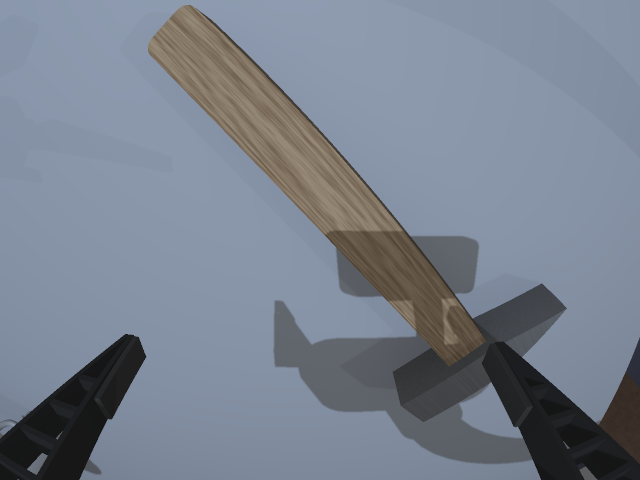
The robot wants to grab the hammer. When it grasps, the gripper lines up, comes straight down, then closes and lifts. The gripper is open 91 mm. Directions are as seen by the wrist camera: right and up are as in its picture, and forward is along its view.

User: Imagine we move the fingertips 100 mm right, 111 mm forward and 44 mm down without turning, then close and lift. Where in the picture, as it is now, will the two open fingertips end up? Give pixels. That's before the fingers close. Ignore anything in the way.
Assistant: (405, 357) and (524, 345)

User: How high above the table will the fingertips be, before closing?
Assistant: 12 mm

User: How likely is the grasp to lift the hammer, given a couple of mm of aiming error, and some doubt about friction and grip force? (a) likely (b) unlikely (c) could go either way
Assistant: c

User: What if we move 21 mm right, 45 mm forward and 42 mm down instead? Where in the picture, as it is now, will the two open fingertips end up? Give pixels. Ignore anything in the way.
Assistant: (256, 410) and (465, 403)

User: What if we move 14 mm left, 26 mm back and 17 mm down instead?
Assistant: (59, 435) and (468, 473)
